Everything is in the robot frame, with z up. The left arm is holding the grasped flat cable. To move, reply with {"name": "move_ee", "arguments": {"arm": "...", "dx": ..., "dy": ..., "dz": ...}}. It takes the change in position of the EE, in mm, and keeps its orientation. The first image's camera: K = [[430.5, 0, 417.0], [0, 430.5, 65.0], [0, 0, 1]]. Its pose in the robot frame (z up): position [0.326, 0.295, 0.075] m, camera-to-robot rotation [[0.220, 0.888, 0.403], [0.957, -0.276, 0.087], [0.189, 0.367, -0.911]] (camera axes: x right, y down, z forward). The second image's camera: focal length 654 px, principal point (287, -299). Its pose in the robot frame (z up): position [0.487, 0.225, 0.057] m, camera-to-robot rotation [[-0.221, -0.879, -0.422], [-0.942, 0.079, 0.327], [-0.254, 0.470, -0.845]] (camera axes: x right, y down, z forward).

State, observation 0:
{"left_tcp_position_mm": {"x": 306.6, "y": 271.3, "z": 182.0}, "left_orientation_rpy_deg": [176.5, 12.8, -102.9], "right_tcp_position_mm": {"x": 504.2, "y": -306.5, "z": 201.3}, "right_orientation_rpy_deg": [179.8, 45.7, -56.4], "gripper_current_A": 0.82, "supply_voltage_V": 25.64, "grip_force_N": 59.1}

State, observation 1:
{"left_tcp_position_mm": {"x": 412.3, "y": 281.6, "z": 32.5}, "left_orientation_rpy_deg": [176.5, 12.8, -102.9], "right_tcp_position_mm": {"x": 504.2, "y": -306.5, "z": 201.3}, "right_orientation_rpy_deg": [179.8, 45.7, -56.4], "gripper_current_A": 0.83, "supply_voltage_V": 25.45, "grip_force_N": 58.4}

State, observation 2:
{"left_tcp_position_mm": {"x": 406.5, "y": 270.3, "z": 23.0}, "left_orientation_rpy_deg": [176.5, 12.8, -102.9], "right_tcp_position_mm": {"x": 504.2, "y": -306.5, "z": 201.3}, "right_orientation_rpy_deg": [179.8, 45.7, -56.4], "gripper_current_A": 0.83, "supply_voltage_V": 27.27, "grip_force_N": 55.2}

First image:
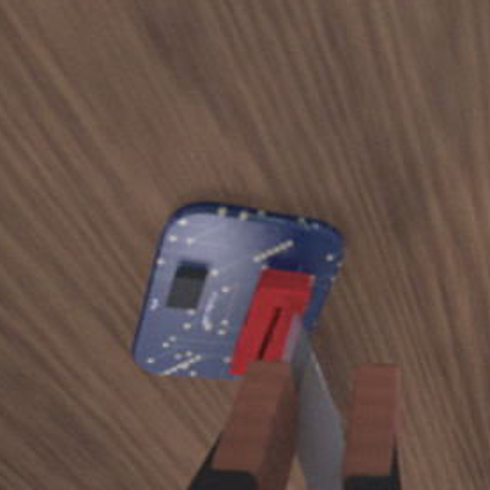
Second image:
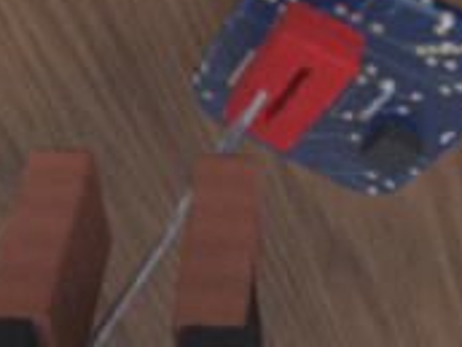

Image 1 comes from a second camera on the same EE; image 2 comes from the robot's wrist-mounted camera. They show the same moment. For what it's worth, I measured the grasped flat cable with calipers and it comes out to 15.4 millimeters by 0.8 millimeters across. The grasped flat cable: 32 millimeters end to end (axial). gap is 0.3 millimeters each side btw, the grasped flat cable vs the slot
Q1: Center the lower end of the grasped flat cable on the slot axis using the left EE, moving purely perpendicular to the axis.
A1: {"name": "move_ee", "arguments": {"arm": "left", "dx": -1.4, "dy": -3.6, "dz": 0.0}}
